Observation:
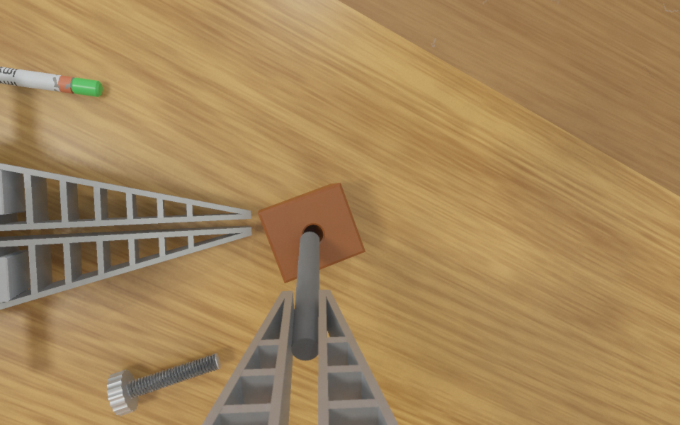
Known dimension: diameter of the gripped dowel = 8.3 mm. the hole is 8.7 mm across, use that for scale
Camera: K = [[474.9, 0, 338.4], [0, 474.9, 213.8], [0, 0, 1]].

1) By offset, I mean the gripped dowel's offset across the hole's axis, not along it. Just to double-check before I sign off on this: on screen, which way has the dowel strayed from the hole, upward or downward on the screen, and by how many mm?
Downward, 2 mm
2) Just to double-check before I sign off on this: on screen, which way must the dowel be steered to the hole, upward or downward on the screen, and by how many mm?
Upward, 2 mm
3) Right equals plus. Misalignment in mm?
-2 mm
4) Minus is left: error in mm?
-2 mm
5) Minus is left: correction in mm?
2 mm
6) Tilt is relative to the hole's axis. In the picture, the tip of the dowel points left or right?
right
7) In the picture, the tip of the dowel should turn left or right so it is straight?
left
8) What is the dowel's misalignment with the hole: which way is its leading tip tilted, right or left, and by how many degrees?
Right, 6.0 degrees
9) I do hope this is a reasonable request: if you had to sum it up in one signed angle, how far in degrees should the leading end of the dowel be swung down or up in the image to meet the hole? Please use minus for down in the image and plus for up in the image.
-21.6°
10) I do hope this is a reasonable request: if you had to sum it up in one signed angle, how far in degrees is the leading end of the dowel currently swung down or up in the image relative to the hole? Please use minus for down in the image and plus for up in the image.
+21.6°
